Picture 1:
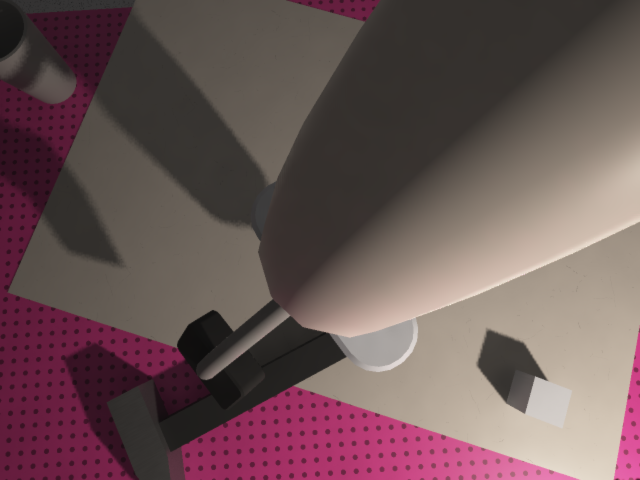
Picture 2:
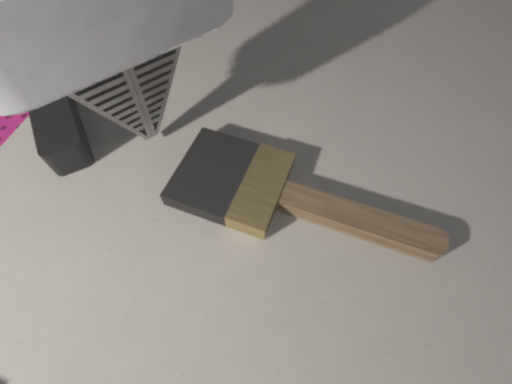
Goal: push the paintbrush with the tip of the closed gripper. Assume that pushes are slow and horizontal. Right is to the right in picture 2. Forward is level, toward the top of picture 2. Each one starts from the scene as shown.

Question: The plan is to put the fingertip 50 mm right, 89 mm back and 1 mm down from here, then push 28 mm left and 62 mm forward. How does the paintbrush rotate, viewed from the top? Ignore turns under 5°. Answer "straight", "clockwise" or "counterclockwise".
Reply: clockwise

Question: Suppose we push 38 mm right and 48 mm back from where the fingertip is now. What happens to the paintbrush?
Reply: It slides, and turns counterclockwise by about 10° (seen from above).

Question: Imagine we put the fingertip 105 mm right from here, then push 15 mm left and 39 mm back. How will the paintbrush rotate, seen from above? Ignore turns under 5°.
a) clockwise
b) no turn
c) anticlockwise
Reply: b

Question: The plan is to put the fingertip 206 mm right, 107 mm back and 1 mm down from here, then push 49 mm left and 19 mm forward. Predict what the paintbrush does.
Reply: It slides along with almost no turn.

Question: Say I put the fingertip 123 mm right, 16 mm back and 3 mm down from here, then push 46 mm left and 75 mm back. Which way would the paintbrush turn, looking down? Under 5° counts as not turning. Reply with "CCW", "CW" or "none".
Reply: CW

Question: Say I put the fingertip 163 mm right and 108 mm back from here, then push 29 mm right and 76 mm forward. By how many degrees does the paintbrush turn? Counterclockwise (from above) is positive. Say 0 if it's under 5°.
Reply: 31

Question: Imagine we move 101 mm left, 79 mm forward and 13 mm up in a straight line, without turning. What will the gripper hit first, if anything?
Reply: The hammer

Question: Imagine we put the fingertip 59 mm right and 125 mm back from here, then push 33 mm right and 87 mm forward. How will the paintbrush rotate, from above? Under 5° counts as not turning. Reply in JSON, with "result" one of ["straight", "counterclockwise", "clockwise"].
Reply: {"result": "straight"}

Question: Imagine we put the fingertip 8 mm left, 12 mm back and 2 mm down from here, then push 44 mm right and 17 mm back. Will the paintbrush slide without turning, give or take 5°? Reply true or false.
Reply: true

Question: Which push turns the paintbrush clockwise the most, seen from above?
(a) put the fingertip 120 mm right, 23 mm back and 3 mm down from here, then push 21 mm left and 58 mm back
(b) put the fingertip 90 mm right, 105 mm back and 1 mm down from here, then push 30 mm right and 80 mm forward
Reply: (a)
